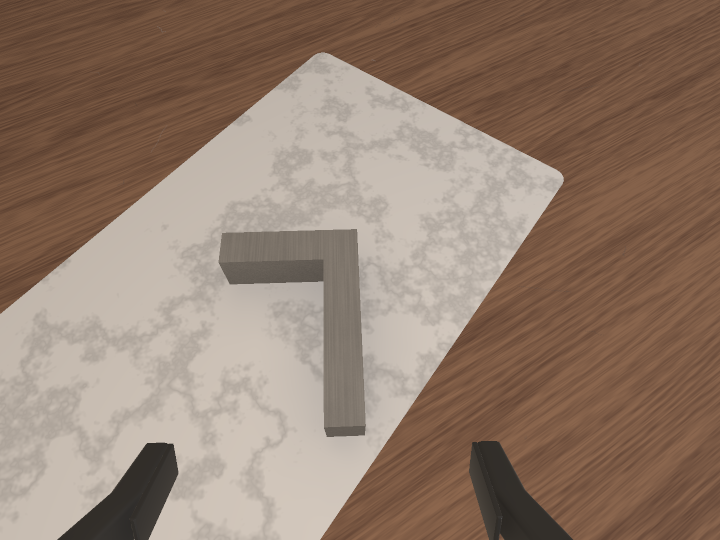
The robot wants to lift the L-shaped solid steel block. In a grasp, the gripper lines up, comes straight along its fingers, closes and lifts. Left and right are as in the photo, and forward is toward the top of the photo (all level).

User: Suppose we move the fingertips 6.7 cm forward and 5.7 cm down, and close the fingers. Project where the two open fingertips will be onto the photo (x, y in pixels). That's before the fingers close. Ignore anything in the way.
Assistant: (239, 328) and (430, 328)

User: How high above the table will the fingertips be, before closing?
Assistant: 3.5 cm

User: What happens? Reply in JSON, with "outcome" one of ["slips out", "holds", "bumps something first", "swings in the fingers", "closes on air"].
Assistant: {"outcome": "closes on air"}
